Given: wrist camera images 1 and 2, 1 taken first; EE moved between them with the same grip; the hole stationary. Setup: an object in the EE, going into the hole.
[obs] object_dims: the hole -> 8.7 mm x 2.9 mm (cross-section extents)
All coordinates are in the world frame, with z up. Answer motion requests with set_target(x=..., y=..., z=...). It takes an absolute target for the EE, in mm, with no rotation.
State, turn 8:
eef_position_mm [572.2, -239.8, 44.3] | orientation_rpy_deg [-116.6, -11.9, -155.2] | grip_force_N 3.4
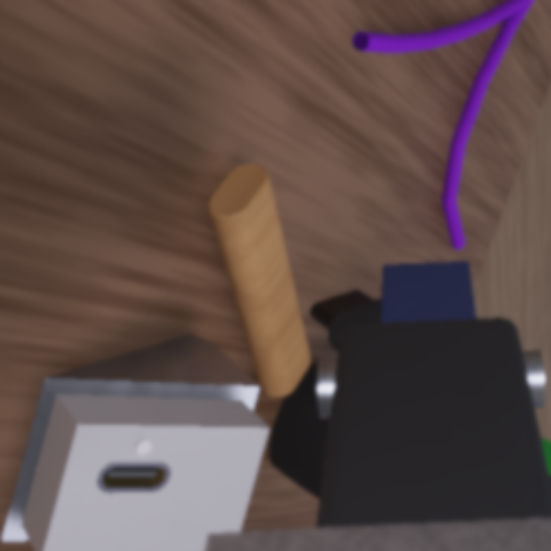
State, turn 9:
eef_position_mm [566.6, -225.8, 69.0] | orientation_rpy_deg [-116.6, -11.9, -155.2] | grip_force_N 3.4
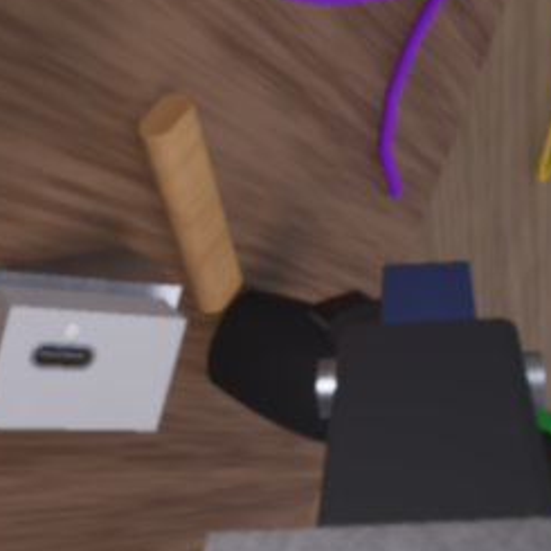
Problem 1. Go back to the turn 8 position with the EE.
set_target(x=572.2, y=-239.8, z=44.3)
